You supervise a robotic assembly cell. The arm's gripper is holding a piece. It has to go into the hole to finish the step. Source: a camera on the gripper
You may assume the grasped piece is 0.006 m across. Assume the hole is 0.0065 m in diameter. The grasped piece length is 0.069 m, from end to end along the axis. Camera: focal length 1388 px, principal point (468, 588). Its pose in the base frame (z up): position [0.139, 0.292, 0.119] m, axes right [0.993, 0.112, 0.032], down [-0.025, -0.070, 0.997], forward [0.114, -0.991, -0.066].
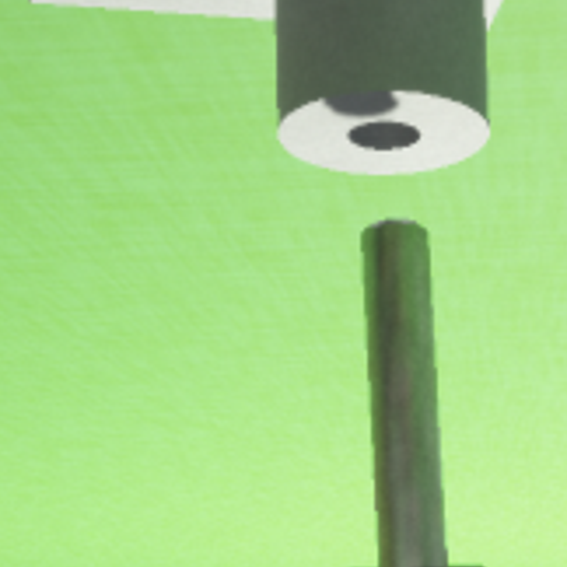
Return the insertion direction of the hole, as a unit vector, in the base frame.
[0.00, 0.00, -1.00]
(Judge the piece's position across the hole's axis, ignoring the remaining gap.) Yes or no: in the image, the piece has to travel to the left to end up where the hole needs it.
Yes
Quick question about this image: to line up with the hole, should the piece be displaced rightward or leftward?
It should be displaced leftward.
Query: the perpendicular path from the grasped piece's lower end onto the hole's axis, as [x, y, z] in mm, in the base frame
[-0.7, 0.1, 0.0]
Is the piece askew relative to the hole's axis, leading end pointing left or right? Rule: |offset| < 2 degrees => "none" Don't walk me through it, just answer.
none
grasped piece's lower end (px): (394, 228)
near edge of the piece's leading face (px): (394, 218)
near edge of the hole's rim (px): (383, 121)
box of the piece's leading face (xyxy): [367, 218, 421, 237]
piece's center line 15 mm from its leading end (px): (403, 395)
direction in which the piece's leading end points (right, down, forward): [-0.06, -1.00, 0.08]
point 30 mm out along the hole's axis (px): (393, 471)
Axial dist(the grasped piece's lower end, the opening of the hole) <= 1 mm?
no
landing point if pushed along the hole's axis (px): (391, 136)
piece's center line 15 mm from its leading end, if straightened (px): (399, 395)
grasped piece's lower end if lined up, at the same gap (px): (386, 227)
